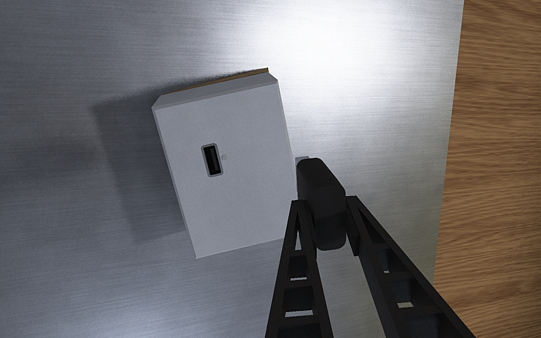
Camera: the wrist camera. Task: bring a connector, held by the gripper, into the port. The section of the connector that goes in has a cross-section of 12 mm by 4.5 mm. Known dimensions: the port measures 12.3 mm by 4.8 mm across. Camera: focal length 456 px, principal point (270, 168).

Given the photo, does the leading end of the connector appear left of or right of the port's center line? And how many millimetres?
right, 31 mm

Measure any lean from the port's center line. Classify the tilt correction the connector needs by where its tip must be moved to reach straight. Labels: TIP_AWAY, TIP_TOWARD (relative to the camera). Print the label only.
TIP_AWAY

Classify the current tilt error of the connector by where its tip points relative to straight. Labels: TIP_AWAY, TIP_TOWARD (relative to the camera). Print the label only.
TIP_TOWARD

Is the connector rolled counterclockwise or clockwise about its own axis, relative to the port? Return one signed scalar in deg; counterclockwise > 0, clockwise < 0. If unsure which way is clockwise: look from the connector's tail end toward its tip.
-7

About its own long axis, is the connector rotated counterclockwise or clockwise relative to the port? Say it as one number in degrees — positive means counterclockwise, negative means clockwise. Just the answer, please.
-7

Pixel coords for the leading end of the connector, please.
(302, 173)

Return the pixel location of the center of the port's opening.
(212, 160)

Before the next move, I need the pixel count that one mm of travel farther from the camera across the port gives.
2.3

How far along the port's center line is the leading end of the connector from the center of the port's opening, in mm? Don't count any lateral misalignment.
44 mm

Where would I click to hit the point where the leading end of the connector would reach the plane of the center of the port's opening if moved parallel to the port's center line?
(282, 141)

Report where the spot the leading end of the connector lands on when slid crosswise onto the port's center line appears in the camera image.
(212, 198)
